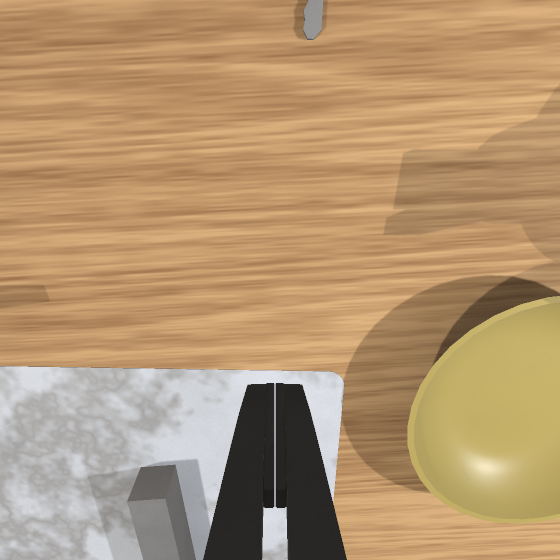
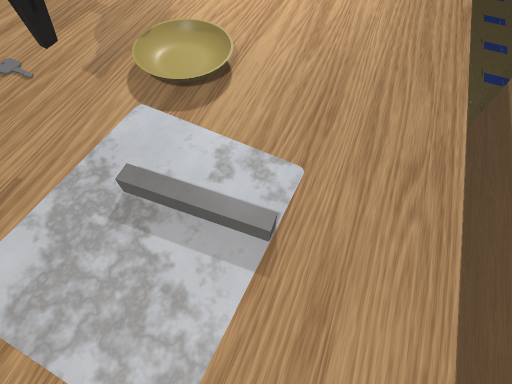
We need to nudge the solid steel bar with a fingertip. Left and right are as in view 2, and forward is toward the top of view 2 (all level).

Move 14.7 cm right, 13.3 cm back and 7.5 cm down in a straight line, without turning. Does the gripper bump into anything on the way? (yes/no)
yes
